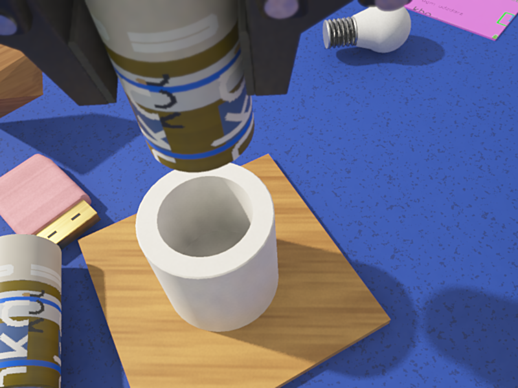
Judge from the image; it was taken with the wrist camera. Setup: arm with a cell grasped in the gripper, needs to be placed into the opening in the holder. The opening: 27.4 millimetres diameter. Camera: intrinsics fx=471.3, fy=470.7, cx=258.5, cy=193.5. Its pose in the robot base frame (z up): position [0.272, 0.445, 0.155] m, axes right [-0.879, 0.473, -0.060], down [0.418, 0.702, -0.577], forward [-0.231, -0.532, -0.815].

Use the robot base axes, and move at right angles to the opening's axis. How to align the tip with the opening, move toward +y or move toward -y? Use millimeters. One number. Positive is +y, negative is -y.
3.6
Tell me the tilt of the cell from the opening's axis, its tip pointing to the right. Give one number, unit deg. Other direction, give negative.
1
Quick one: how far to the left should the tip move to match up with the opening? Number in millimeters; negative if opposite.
4.4
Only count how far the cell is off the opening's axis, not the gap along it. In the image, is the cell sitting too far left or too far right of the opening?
Right
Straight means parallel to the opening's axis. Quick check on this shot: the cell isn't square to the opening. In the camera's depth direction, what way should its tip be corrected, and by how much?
Toward the camera, 2°
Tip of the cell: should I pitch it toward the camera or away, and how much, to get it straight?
Toward, 2°
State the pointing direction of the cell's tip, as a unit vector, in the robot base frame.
[-0.03, -0.03, -1.00]
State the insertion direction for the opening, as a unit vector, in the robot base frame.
[0.00, 0.00, -1.00]
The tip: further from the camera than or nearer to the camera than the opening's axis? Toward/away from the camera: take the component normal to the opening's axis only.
further
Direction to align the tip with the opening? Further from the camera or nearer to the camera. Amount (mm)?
nearer, 4.8 mm
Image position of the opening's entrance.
[204, 214]
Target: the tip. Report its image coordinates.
[200, 129]
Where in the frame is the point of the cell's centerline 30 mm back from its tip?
[172, 24]
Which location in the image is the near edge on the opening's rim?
[214, 255]
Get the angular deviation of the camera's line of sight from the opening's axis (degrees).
34°
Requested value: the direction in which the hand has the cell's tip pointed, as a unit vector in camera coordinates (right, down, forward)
[0.07, 0.54, 0.84]
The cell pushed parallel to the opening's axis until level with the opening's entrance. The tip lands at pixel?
[216, 197]
